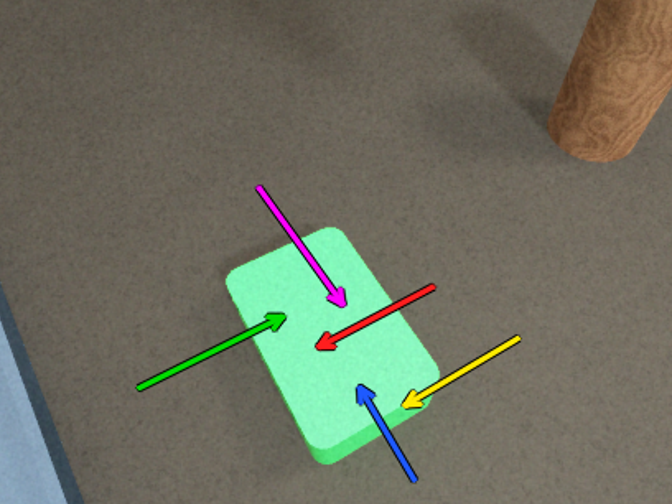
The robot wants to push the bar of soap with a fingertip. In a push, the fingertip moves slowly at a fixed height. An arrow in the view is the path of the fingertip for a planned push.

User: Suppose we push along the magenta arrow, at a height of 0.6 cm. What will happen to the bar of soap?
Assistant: It slides, and turns clockwise by about 20° (seen from above).

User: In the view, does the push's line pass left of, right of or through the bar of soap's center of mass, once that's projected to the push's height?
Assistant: Right of it

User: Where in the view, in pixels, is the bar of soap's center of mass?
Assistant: [328, 337]

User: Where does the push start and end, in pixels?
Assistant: From [258, 187] to [342, 304]
